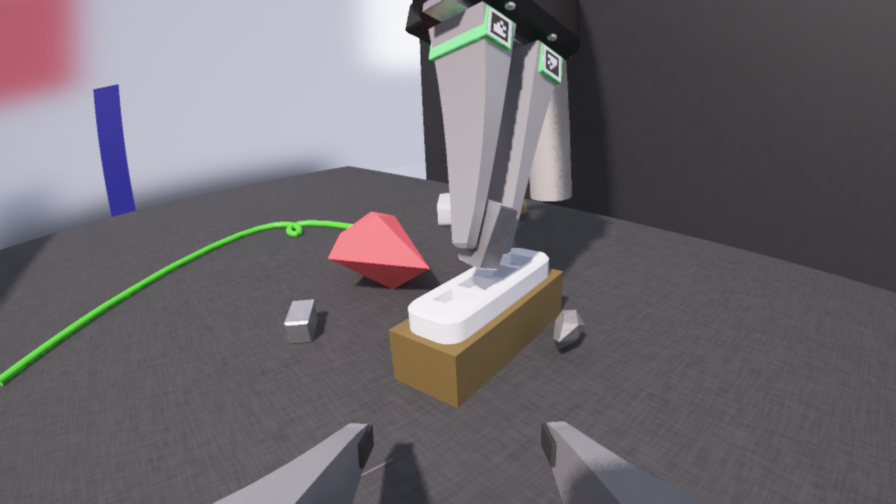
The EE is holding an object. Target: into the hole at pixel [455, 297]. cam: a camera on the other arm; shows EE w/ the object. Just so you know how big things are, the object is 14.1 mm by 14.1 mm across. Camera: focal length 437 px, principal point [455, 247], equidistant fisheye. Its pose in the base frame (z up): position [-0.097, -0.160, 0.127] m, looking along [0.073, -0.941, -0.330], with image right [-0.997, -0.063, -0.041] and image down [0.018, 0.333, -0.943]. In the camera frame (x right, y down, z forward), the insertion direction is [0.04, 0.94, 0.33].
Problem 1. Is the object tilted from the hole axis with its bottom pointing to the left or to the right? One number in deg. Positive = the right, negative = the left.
-20

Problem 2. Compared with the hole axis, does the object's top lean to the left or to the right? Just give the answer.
Right
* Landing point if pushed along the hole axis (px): [477, 287]
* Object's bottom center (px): [477, 264]

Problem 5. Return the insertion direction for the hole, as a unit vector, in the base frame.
[0.00, 0.00, -1.00]

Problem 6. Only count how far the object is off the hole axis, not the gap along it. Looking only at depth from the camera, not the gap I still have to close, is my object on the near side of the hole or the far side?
It's on the far side.

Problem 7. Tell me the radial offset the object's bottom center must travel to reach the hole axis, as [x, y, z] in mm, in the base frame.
[10.3, 10.0, 0.0]

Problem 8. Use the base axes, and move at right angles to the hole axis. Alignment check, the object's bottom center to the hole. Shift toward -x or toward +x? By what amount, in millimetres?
10 mm +x
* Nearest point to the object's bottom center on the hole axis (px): [453, 273]
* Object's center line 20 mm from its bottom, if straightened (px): [476, 223]

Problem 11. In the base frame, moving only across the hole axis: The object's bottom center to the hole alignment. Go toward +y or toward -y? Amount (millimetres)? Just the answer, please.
10 mm +y

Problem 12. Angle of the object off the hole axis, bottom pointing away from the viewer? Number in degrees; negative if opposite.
-10

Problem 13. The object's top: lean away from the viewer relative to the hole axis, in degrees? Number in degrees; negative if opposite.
10
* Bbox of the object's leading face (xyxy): [459, 259, 494, 270]
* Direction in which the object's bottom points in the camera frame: [-0.31, 0.93, 0.17]
